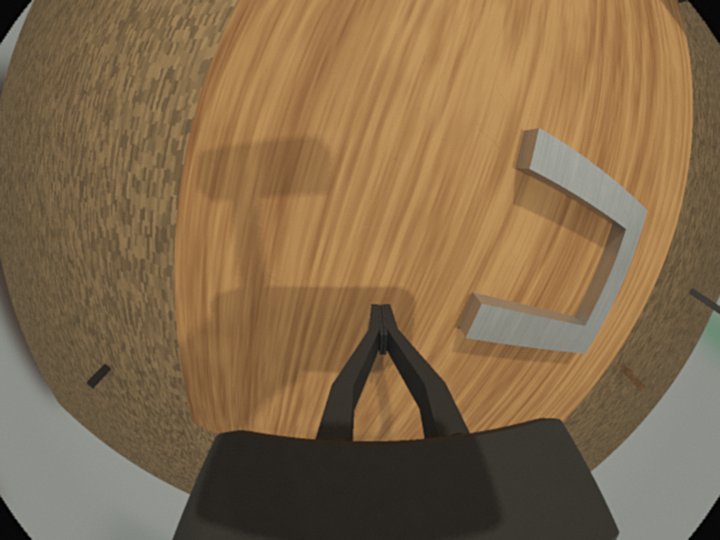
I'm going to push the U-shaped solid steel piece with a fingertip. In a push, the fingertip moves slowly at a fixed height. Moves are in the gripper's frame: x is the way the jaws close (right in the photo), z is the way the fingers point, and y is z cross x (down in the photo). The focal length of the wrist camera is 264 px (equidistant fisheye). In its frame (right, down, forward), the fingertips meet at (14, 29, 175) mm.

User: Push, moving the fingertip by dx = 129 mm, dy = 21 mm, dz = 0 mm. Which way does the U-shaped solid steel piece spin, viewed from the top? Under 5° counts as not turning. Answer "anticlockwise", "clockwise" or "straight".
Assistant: anticlockwise

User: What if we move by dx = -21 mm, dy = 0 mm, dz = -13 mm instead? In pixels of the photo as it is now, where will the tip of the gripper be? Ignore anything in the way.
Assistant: (348, 325)

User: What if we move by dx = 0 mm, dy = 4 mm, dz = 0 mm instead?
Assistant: (380, 318)

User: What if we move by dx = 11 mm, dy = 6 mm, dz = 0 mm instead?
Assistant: (396, 321)
